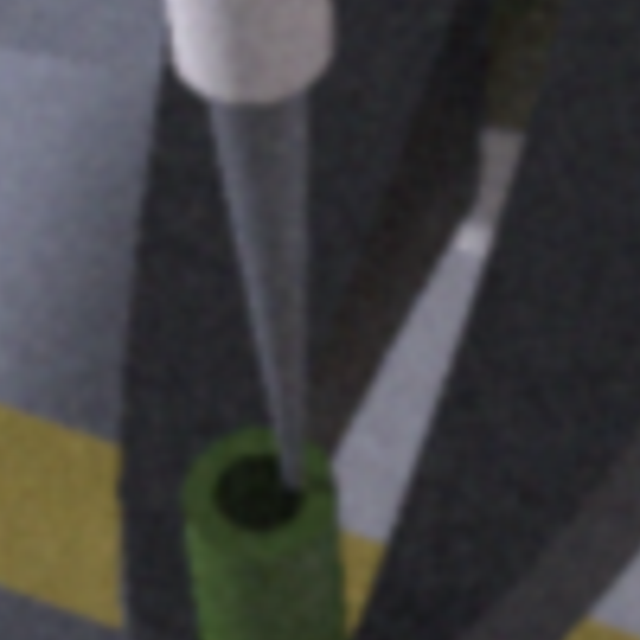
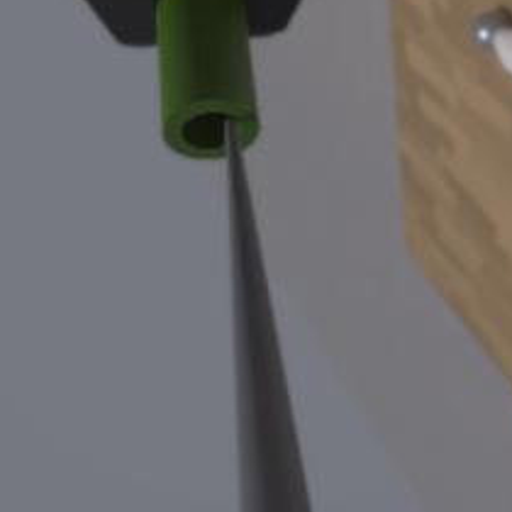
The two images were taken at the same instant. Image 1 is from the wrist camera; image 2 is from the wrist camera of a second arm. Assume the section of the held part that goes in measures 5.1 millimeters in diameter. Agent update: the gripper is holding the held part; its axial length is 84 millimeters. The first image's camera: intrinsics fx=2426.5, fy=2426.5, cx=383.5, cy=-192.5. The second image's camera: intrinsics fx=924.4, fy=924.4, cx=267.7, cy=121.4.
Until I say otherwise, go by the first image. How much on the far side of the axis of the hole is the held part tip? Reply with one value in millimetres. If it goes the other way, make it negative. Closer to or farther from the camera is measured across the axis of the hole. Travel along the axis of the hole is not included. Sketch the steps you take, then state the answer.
The first image: tip at (295, 481), hole at (260, 492)
The second image: tip at (230, 122), hole at (211, 131)
Let g be the gap along the axis, d the offset away from the first image's camera, and s the offset to the right in the first image
s ≈ 2.1 mm
In the first image it looks 0.4 mm out along the axis: 0.58 g + 0.82 d - 0.01 s = 0.4
In the second image it looks -0.6 mm out along the axis: 0.79 g - 0.56 d - 0.23 s = -0.6
Solving: g = 0.1 mm, d = 0.4 mm
Answer: 0.4
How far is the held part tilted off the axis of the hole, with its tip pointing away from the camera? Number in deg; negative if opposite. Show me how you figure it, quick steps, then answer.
If it were straight, the held part would be seen about 36° from end-on
It's seen about 35° from end-on
Its rear end leans 36 - 35 = 1° nearer to the camera, so its tip points further from the camera
Answer: 1
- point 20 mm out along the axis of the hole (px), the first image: (234, 267)
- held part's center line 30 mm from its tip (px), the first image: (261, 132)
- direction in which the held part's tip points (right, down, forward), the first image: [0.03, 0.77, 0.64]
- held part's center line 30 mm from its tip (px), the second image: (268, 455)
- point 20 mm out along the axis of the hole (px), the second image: (229, 332)
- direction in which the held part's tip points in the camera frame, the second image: [-0.12, -0.79, 0.60]
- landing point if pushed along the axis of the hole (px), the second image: (230, 121)
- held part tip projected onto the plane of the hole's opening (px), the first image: (295, 482)
